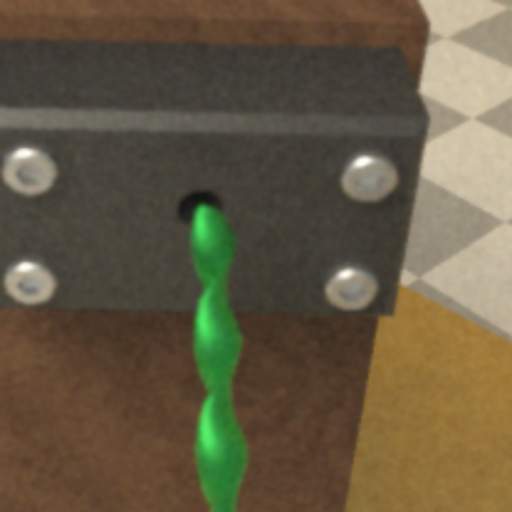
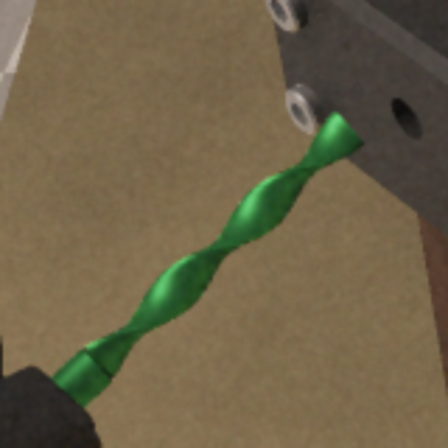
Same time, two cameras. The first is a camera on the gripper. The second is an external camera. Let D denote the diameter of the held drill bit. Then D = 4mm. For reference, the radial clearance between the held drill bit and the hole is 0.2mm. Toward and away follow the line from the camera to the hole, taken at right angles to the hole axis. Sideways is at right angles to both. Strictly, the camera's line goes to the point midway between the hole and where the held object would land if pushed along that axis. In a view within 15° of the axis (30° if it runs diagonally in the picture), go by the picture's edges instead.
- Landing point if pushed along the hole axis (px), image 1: (208, 177)
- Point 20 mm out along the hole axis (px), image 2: (230, 236)
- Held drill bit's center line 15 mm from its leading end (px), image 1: (218, 362)
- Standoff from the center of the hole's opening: 6.5 mm

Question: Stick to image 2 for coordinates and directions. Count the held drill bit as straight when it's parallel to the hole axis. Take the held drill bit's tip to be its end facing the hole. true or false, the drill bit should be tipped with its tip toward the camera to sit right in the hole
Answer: false
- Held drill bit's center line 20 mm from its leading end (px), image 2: (180, 286)
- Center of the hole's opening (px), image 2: (406, 118)
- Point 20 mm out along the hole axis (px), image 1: (215, 351)

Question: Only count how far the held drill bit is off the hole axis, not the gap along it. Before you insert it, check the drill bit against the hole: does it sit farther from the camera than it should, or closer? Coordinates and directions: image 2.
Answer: Closer
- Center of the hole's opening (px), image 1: (200, 209)
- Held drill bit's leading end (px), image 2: (349, 128)

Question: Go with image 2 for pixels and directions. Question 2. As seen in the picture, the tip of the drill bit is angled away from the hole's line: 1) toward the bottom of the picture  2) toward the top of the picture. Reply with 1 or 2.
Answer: 2

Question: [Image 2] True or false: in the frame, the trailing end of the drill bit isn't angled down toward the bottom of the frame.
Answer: False
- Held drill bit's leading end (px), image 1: (213, 217)
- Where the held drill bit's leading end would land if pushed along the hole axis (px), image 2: (405, 91)

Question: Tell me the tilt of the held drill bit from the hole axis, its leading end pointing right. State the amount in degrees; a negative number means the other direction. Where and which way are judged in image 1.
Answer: 4

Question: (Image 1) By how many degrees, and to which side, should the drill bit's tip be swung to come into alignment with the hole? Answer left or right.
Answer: 4 degrees, left

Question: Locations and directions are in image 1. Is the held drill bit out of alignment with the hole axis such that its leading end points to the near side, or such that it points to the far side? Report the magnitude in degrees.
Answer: 16° to the near side

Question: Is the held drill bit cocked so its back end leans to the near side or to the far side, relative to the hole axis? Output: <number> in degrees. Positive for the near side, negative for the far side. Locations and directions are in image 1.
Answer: -16
